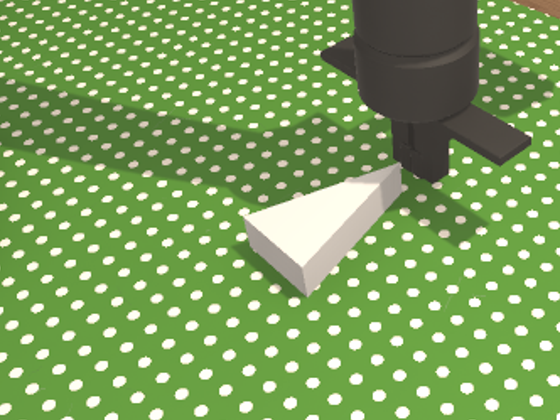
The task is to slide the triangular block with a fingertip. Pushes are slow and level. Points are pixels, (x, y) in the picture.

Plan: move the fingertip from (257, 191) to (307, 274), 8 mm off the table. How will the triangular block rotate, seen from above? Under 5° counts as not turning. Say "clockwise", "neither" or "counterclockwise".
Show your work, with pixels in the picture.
In the picture, it goes mostly down.
The center of mass is at (319, 228). Projected to the push's height, it's at (320, 232).
The push's line passes left of the center of mass.
Pushing down, left of the center of mass, turns it counterclockwise.
Answer: counterclockwise
